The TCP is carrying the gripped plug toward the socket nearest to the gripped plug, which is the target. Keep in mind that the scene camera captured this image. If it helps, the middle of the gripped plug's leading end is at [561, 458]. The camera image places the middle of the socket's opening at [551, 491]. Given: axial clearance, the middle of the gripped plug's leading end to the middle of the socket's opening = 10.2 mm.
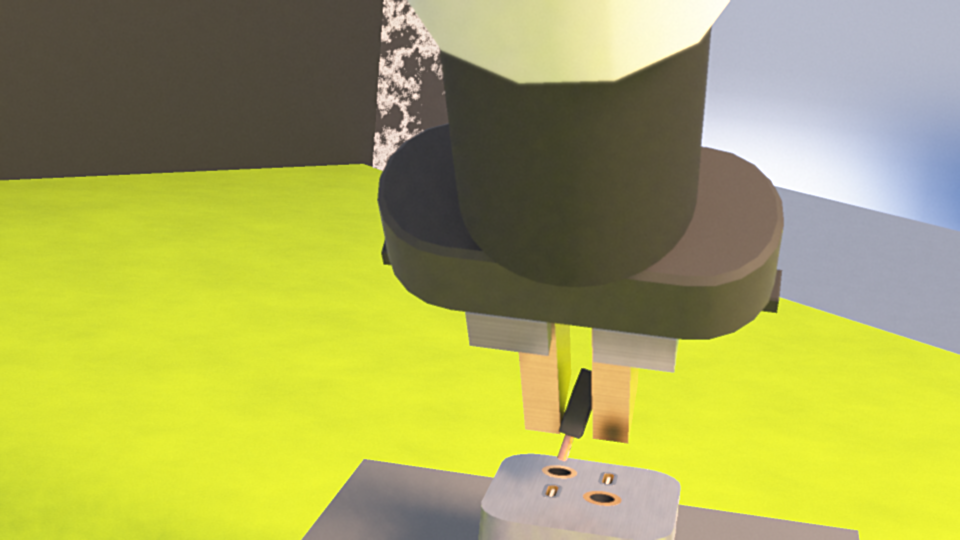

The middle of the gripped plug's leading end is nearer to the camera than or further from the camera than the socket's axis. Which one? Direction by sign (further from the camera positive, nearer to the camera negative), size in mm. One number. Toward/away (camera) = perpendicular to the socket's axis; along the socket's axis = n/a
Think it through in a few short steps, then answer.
Bottom at [561, 458], socket at [551, 491]
Gap along the axis ≈ 10.2 mm
Pushed straight in, it lands at [558, 494]
Its miss has a component of 2.5 px nearer to the camera
Scale that way ≈ 1.34 px/mm
Offset = 2.5 / 1.34 = 1.9 mm
Answer: -1.9

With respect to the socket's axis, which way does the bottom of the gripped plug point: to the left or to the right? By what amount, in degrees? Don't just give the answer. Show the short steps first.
Bottom at [561, 458]
20 mm back along its center line: [586, 389]
If it were straight, that would be at [568, 388]
The difference has a component of 17.5 px to the right
At about 3.72 px/mm, that's 17.5 / 3.72 = 4.7 mm
Its top leans asin(4.7 / 20) = 14° that way, so its bottom points to the left
Answer: 14° left

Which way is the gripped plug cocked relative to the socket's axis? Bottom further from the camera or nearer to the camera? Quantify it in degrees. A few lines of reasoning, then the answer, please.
If it were straight, the gripped plug would be seen about 70° from end-on
It's seen about 85° from end-on
Its top leans 85 - 70 = 15° further from the camera, so its bottom points nearer to the camera
Answer: 15° nearer

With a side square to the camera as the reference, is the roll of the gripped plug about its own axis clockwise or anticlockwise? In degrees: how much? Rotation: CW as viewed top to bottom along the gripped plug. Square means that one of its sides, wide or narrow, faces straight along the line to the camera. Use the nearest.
3° clockwise
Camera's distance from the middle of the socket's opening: 42.7 cm
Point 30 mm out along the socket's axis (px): [562, 386]
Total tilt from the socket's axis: 20°
